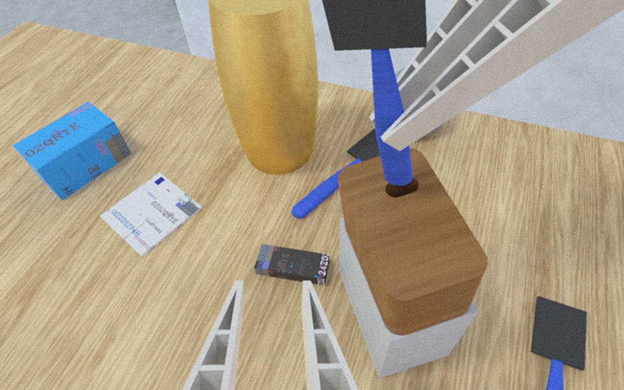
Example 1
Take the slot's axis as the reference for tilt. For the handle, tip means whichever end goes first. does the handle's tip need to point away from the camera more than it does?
no
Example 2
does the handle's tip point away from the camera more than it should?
yes
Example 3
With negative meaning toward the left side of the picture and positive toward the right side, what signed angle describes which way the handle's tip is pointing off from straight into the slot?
+6°
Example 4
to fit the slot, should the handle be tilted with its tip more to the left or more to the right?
left
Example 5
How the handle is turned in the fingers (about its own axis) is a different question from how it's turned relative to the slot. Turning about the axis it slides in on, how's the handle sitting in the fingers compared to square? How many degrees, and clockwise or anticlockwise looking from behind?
32 degrees clockwise
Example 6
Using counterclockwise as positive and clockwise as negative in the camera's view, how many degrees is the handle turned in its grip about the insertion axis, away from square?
-32°
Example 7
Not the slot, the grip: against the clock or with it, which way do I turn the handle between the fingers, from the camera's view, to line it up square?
against
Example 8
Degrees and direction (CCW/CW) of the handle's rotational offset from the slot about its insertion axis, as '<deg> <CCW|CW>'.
32 CW
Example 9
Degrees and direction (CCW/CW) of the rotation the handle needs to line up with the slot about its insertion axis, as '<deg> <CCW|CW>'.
32 CCW
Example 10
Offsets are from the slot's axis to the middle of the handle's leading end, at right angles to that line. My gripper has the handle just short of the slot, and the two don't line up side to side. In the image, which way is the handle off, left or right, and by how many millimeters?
Left, 1 mm
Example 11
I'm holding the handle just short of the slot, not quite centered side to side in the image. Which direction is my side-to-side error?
Leftward.
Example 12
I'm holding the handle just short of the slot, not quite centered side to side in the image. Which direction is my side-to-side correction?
Rightward.
